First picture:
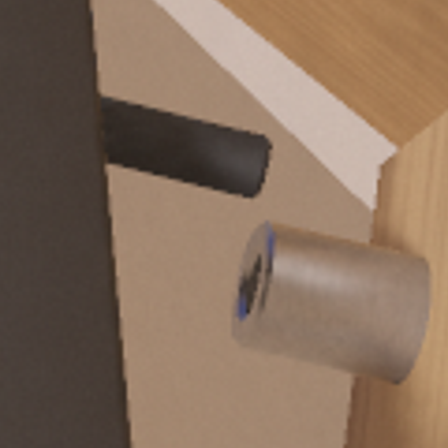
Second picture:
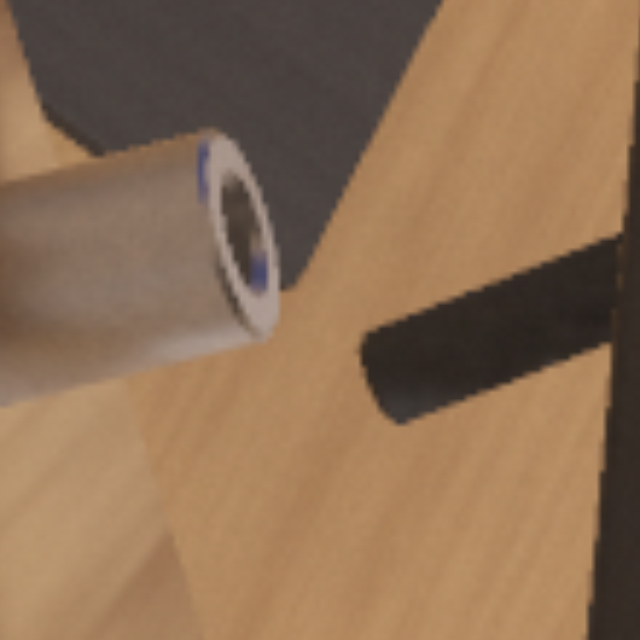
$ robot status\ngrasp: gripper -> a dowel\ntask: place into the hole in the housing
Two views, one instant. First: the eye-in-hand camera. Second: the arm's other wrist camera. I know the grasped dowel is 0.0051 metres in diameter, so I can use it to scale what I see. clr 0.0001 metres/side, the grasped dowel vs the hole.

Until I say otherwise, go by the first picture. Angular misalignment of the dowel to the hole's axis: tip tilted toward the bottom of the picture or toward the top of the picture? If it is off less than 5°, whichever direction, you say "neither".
neither

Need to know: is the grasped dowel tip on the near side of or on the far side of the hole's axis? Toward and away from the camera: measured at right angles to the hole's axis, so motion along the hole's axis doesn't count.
near side

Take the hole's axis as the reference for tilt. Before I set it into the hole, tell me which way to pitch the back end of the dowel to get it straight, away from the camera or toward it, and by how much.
Toward the camera by 7°
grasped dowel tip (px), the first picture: x=265, y=169
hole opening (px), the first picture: x=249, y=283
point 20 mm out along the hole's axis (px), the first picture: x=13, y=229
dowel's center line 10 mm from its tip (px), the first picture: x=141, y=138
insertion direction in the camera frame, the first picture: [0.97, 0.23, 0.05]
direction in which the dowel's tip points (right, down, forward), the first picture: [0.97, 0.24, -0.08]
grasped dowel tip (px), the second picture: x=375, y=381
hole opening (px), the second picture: x=244, y=233
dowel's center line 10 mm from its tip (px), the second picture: x=556, y=311
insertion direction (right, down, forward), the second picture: [-0.97, 0.24, 0.07]
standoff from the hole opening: 2.5 mm
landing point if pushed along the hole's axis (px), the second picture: x=328, y=393
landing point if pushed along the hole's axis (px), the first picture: x=295, y=176

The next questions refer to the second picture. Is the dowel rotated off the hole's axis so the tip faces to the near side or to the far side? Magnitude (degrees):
2° to the near side

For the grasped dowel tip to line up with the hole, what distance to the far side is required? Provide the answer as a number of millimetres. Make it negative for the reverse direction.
-8.4
